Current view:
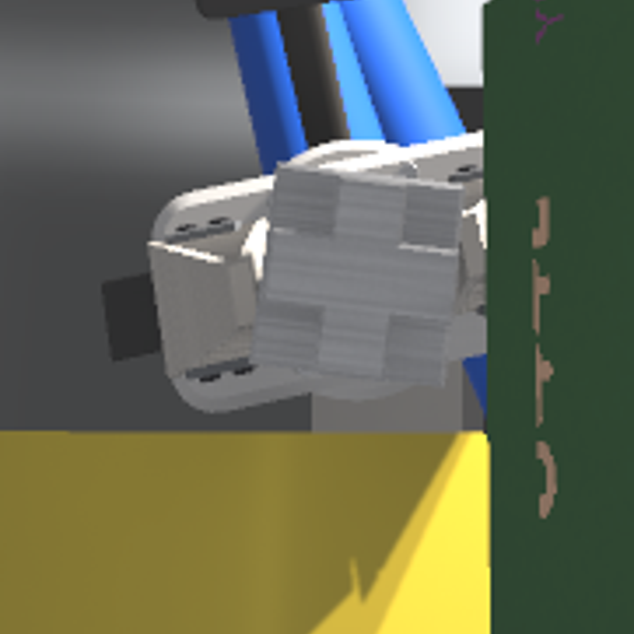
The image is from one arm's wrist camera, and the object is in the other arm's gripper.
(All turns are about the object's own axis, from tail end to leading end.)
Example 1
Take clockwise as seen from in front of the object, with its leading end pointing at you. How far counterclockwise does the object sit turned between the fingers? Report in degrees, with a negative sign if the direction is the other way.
-18
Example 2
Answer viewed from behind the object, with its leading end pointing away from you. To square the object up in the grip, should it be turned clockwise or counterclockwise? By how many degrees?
Clockwise, 18 degrees
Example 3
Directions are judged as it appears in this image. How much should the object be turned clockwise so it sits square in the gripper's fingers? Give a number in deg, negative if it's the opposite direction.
-18
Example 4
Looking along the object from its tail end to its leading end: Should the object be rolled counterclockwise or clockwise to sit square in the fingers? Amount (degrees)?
Clockwise, 18 degrees
